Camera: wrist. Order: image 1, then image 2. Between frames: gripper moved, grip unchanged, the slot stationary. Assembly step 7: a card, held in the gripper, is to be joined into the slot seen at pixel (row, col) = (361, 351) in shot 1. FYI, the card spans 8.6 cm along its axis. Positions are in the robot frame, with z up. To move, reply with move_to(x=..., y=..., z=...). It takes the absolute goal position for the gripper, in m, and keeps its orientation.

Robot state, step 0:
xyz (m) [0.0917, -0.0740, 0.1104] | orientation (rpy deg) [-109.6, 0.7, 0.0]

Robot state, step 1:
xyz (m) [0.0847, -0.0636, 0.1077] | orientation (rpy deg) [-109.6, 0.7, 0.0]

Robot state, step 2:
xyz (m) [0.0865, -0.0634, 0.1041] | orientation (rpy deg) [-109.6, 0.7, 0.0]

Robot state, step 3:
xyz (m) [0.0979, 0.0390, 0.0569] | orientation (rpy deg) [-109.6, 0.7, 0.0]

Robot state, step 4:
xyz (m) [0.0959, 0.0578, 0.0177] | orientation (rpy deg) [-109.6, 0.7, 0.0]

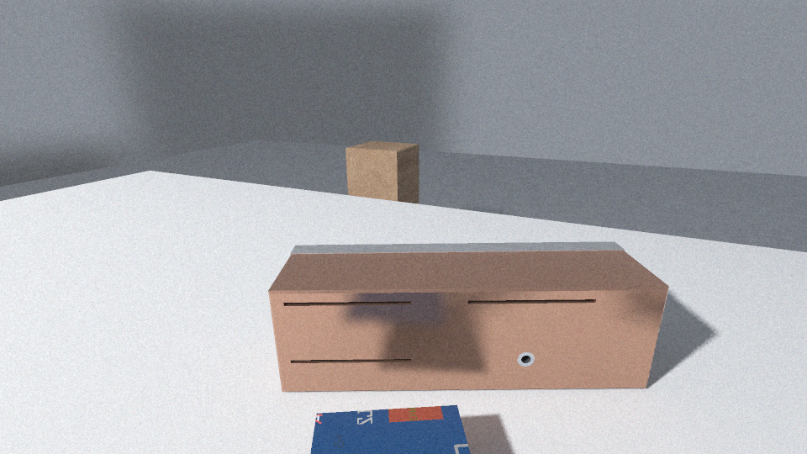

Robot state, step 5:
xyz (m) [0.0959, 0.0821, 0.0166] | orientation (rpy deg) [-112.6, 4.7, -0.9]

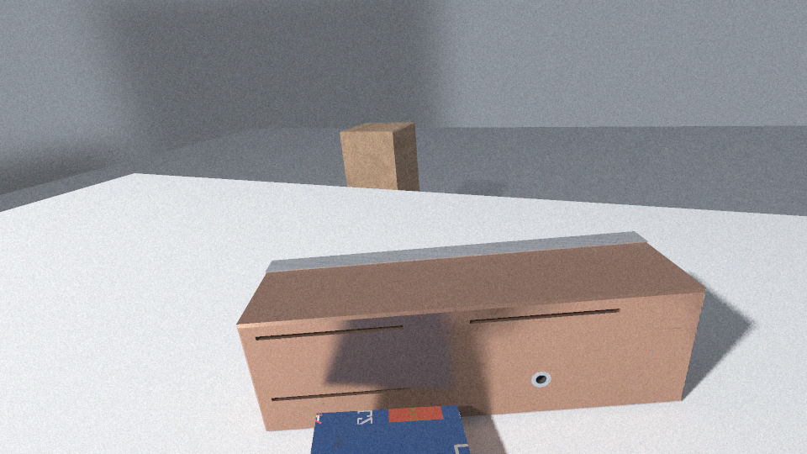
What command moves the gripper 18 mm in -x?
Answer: move_to(x=0.0779, y=0.0821, z=0.0166)
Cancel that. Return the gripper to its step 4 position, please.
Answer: move_to(x=0.0959, y=0.0578, z=0.0177)
